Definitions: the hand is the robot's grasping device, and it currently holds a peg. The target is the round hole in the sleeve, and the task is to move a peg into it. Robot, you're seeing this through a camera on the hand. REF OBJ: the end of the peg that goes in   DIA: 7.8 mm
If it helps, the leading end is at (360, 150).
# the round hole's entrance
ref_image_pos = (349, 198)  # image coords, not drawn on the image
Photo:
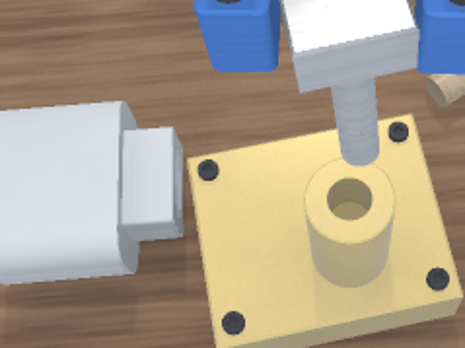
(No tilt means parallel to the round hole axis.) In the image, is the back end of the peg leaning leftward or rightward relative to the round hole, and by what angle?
Leftward, 4°
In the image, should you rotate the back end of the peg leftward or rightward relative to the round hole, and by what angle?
Rightward, 4°
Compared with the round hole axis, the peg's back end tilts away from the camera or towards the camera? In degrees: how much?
away, 8°
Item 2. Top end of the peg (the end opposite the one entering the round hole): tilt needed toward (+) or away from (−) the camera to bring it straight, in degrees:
8°
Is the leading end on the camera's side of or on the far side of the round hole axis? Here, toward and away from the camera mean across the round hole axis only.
far side
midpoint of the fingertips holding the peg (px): (347, 37)
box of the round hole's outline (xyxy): [326, 177, 372, 220]
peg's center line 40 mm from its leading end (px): (344, 15)
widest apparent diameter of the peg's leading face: 39 px
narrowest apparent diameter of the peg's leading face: 33 px
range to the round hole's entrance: 18.1 cm
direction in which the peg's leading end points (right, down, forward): [0.09, 0.52, 0.85]
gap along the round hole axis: 20.6 mm
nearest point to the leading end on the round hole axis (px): (349, 162)
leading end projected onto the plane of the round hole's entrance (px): (359, 188)
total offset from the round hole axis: 3.3 mm
